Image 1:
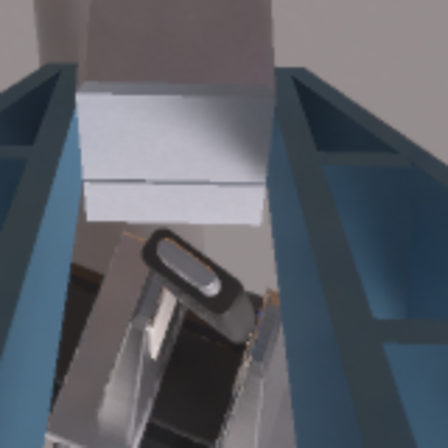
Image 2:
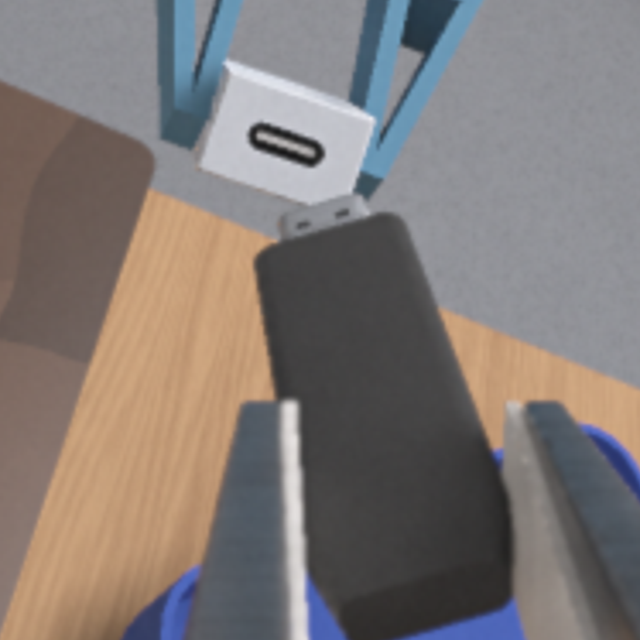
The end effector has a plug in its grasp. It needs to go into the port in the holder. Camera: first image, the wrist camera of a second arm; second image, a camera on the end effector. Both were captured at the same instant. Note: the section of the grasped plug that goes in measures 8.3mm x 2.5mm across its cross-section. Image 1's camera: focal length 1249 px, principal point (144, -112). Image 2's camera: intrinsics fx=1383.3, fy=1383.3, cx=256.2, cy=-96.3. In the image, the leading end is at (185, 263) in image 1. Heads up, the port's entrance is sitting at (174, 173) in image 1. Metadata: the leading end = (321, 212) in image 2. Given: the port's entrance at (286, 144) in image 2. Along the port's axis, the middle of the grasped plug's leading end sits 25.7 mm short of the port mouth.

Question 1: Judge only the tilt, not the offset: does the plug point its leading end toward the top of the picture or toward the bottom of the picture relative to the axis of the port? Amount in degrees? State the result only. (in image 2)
up, 19 deg

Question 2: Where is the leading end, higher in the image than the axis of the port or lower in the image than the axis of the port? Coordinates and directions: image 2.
lower

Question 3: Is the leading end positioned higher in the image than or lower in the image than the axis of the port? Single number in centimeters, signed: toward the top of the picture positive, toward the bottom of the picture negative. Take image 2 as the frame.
-0.31

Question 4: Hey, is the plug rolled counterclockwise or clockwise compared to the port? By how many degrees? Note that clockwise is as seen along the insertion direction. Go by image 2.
counterclockwise, 36 deg

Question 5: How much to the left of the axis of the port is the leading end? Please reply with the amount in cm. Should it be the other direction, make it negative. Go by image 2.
-0.05

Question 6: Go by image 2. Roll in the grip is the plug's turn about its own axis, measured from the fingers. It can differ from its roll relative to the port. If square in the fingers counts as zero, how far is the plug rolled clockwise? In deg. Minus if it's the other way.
-15

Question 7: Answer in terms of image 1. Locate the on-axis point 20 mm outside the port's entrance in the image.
(173, 262)

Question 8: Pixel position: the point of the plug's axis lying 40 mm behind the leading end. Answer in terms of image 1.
(213, 303)

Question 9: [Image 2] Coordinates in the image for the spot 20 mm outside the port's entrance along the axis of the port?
(308, 170)

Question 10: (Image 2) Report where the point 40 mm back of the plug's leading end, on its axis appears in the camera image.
(403, 518)

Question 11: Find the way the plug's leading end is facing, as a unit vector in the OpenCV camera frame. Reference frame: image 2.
[-0.09, -0.28, 0.96]

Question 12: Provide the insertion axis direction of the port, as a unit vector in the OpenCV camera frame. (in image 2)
[-0.08, 0.05, 1.00]

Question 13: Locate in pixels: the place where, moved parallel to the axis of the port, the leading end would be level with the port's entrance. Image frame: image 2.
(291, 172)

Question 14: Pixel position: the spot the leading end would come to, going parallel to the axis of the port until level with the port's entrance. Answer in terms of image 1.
(189, 150)
